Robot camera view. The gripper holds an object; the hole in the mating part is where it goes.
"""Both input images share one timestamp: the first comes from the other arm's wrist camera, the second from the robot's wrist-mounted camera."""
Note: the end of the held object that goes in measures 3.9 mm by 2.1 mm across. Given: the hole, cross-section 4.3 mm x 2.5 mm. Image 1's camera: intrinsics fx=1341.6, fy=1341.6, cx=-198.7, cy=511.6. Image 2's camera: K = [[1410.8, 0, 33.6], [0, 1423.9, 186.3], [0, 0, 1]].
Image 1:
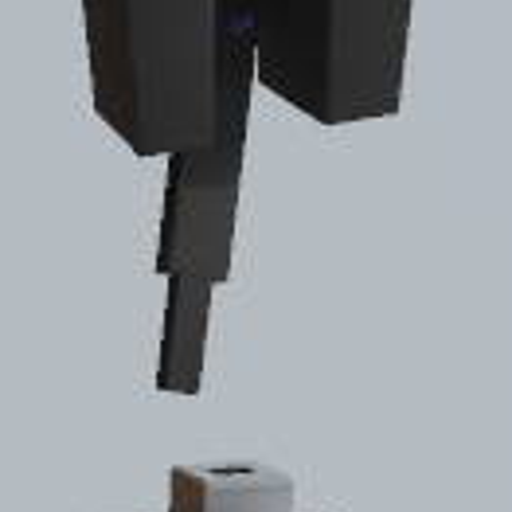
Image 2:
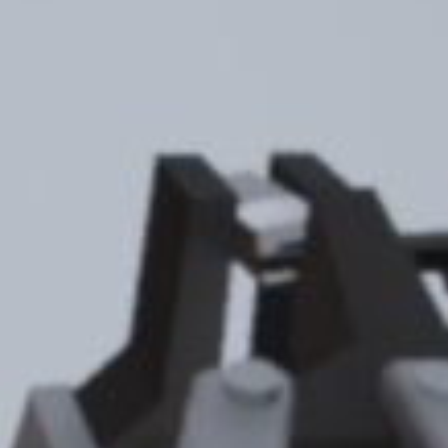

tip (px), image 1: (177, 391)
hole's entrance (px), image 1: (231, 470)
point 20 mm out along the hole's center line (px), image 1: (243, 276)
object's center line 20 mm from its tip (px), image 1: (201, 198)
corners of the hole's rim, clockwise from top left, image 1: (206, 469), (244, 466), (257, 472), (218, 475)
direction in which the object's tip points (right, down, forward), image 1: [-0.12, 0.99, 0.01]
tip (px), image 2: (271, 260)
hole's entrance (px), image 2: (293, 250)
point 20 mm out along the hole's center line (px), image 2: (349, 290)
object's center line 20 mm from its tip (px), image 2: (353, 256)
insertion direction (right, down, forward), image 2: [-0.16, -0.20, 0.97]
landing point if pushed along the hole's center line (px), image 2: (251, 244)
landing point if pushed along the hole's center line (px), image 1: (173, 470)

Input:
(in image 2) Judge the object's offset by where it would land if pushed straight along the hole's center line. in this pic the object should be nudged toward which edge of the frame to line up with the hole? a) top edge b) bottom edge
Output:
b

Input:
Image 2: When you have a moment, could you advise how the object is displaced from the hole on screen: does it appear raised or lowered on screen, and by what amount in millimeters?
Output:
Raised, 1.0 mm

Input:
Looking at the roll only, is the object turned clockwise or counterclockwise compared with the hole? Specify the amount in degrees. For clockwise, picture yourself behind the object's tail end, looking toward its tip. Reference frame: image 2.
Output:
Can't tell exactly from this view: probably between 8° clockwise and 26° counterclockwise. I'd look again from closer, or from another side.

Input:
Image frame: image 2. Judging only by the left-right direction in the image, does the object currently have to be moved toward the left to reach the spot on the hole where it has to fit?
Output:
No

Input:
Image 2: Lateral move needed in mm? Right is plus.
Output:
5.8 mm

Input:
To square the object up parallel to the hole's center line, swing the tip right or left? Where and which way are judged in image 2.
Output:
right

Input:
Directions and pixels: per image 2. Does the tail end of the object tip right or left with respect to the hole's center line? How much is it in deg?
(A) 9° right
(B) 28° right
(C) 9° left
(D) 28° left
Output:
A

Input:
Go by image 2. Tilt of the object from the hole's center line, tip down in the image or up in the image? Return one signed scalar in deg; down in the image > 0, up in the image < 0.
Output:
15

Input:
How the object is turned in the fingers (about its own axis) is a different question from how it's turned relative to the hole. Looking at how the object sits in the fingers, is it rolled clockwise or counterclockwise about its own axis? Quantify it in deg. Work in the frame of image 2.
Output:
Unclear from this view: probably between 6° clockwise and 28° counterclockwise. I'd look again from closer, or from another side.
